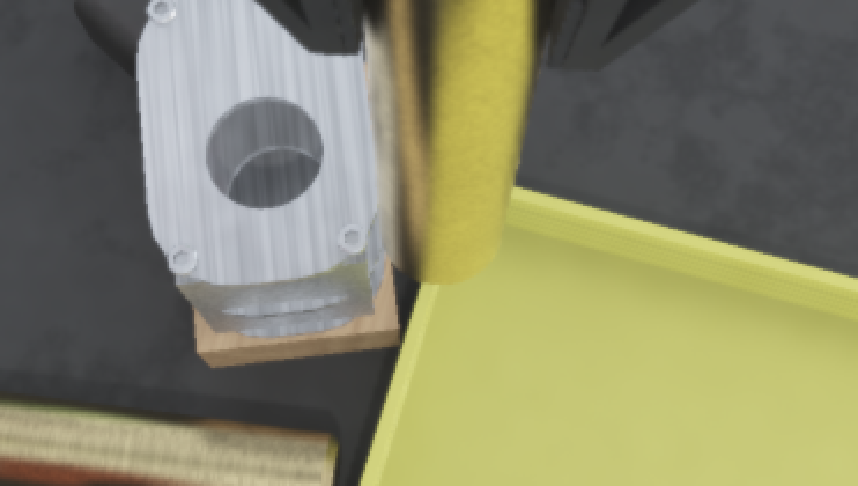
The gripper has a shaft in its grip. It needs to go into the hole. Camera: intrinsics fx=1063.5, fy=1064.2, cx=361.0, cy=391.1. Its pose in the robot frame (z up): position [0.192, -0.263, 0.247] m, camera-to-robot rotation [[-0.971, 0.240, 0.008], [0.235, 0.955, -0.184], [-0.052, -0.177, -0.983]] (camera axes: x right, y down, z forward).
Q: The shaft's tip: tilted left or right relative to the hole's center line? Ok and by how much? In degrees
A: 0.9 deg left

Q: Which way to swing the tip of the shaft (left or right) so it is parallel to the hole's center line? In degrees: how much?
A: 0.9 deg right

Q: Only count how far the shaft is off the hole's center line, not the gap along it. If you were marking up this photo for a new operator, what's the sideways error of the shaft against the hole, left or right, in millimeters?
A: Right, 27.8 mm

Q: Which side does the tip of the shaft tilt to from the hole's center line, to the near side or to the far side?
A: Near side

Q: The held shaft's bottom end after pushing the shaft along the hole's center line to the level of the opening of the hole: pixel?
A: (440, 234)

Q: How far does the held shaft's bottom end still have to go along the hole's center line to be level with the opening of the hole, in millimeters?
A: 1.9 mm

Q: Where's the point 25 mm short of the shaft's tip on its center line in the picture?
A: (445, 167)

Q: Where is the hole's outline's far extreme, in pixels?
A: (255, 97)

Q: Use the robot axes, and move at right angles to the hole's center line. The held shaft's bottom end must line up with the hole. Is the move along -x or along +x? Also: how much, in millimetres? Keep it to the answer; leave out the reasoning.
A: 26.1 mm +x

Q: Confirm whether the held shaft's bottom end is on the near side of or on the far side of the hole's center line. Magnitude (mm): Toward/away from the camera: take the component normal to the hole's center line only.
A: 20.4 mm to the near side

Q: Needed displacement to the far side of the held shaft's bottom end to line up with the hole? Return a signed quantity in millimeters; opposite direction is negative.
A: +20.4

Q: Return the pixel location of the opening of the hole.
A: (264, 152)

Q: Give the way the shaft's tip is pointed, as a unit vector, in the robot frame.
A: [0.02, 0.05, -1.00]

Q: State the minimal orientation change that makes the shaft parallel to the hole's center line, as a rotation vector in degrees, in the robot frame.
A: [-3, 1, 0]

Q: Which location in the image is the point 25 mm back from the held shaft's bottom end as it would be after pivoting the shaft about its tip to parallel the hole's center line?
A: (444, 175)

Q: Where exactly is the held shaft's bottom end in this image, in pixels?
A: (440, 231)

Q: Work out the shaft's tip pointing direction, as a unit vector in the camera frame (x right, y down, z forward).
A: [0.04, 0.23, 0.97]
